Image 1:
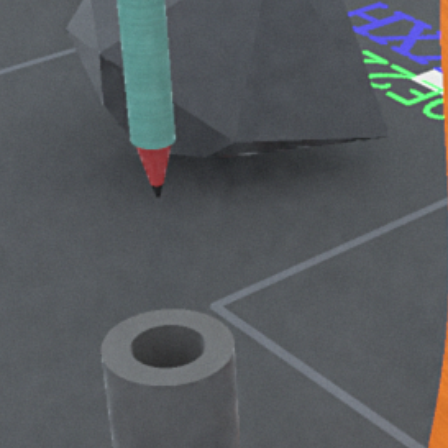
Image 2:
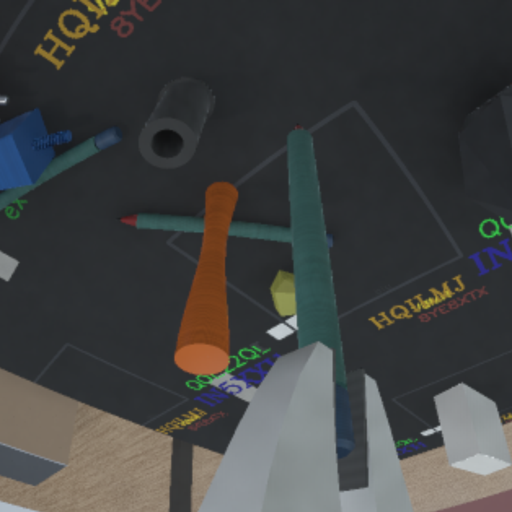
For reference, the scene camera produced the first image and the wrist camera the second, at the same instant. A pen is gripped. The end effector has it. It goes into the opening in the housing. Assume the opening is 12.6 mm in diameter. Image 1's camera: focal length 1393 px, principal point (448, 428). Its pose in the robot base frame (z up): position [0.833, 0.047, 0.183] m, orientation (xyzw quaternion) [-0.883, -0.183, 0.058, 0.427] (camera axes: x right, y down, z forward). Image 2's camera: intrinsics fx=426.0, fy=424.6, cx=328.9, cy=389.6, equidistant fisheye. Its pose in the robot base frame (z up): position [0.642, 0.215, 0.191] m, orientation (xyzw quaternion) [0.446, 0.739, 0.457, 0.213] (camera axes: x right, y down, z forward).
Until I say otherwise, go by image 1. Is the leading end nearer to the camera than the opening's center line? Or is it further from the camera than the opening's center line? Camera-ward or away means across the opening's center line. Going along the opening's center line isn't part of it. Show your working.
Image 1: leading end at (158, 196), opening at (168, 346)
Image 2: leading end at (298, 124), opening at (167, 144)
Let g be the gap along the axis, d the offset away from image 1's camera, and s the offset to the right in image 1
s ≈ 0.5 mm
In image 1 it looks 29.1 mm out along the axis: 0.81 g + 0.58 d = 29.1
In image 2 it looks -24.2 mm out along the axis: 0.49 g - 0.52 d + 0.7 s = -24.2
Solving: g = 1.3 mm, d = 48.4 mm
Answer: further
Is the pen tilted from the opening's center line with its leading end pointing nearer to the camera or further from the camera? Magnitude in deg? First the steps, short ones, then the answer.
If it were straight, the pen would be seen about 60° from end-on
It's seen about 61° from end-on
Its back end leans 61 - 60 = 1° further from the camera, so its leading end points nearer to the camera
Answer: nearer, 1°
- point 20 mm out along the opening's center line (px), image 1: (159, 244)
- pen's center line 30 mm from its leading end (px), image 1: (145, 51)
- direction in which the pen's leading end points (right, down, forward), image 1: [-0.05, 0.78, 0.63]
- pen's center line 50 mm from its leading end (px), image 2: (305, 199)
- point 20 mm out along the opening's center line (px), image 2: (155, 170)
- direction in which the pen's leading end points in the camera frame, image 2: [-0.09, -0.87, 0.49]
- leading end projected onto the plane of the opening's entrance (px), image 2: (297, 123)
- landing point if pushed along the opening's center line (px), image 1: (158, 202)
